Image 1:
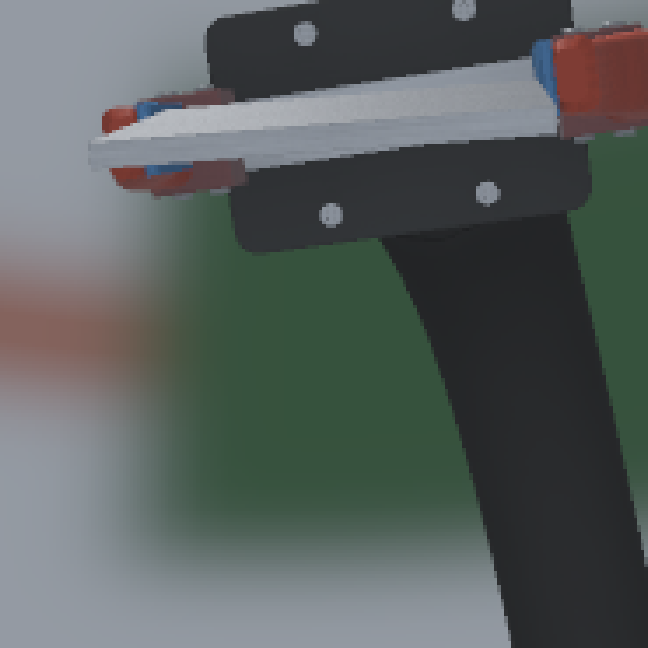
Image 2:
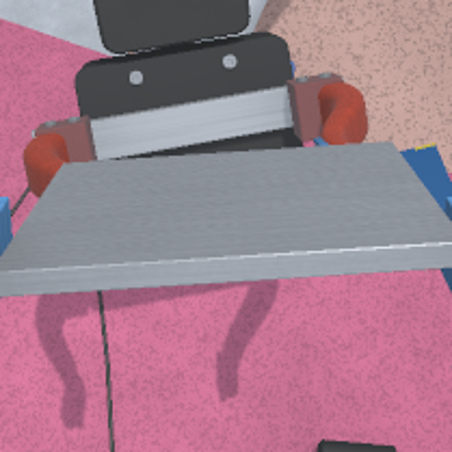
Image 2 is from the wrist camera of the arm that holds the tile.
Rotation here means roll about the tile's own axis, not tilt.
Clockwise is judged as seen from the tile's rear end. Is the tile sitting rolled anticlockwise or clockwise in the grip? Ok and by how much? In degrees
Anticlockwise, 4°
